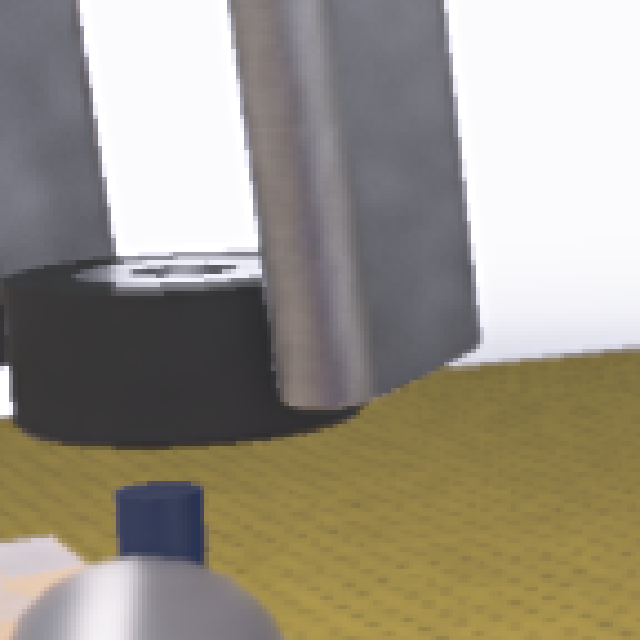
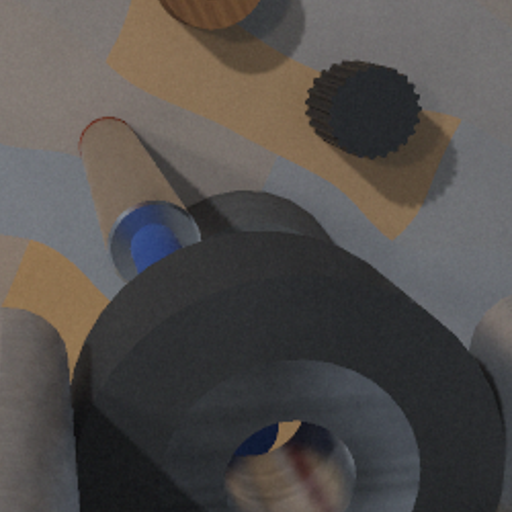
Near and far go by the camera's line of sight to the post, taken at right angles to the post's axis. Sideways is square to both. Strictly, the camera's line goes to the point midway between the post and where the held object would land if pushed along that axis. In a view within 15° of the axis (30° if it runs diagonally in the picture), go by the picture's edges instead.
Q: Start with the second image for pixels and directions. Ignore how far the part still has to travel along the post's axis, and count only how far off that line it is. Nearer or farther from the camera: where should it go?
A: farther
